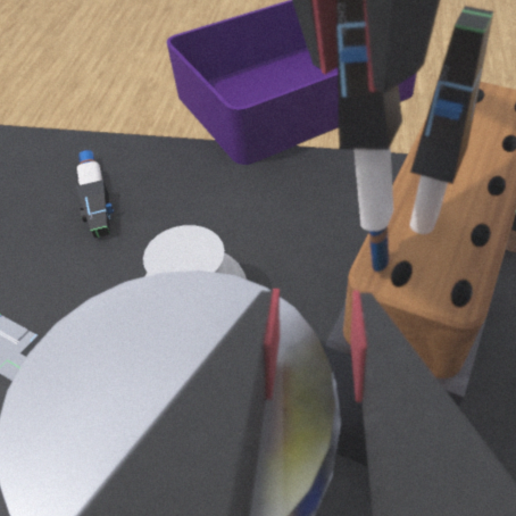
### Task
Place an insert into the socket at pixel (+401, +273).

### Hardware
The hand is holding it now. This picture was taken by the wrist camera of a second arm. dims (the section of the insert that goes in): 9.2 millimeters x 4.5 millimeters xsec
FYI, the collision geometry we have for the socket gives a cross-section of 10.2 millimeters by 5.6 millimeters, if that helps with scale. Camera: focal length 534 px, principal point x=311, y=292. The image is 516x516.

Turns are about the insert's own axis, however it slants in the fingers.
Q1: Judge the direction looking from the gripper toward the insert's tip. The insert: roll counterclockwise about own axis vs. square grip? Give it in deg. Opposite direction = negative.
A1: 29.7
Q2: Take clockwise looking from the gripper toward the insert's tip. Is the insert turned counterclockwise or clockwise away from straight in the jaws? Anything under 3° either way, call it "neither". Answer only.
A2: Counterclockwise
